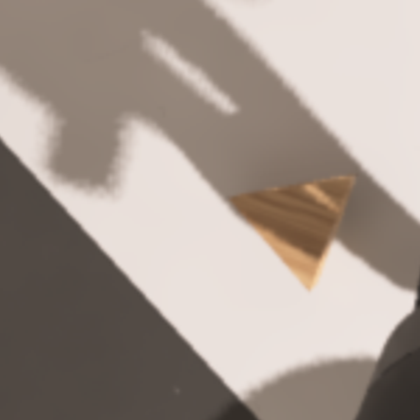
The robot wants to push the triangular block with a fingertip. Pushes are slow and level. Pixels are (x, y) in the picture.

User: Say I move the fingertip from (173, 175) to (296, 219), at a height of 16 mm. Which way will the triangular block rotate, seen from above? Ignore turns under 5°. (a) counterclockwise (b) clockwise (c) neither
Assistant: c
